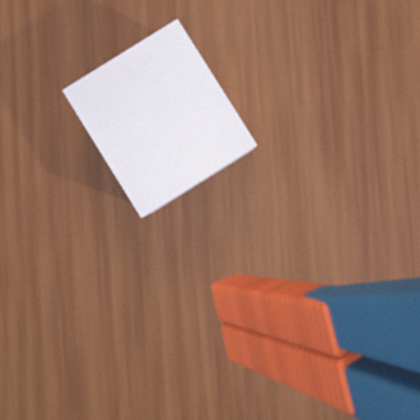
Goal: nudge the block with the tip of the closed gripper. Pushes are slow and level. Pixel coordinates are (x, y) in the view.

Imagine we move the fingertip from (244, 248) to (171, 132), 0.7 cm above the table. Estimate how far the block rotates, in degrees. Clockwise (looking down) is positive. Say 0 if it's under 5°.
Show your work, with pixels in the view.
In the view, it goes mostly up.
The center of mass is at (164, 123). Projected to the push's height, it's at (167, 126).
The push's line passes through the center of mass.
Pushing up, through the center of mass, slides it with almost no turn.
Answer: 0
